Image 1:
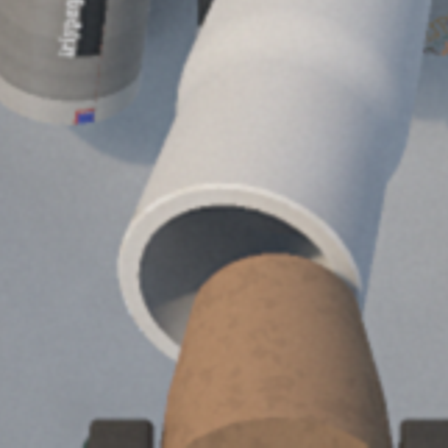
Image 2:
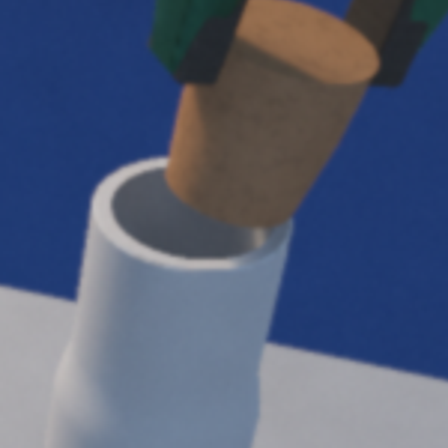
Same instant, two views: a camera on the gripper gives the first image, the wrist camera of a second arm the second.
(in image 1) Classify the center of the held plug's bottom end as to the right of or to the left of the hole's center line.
right
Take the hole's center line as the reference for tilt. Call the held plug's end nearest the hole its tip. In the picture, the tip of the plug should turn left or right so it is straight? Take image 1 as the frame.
right
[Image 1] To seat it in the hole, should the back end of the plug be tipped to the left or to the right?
left
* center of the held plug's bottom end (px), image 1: (275, 323)
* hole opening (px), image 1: (238, 290)
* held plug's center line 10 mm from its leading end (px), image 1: (276, 394)
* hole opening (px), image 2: (192, 211)
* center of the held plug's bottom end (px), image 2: (229, 190)
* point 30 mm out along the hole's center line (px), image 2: (228, 25)
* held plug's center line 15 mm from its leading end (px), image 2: (267, 98)
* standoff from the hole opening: 3 mm
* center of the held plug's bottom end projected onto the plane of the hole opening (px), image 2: (225, 209)
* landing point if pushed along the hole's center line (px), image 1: (281, 302)
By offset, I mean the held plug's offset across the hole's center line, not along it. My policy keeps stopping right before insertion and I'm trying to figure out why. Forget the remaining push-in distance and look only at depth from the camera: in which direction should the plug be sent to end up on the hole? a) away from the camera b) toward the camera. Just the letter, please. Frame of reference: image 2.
b
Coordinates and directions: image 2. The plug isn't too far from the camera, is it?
Yes, it is.
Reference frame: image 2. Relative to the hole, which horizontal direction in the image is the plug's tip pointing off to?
Left
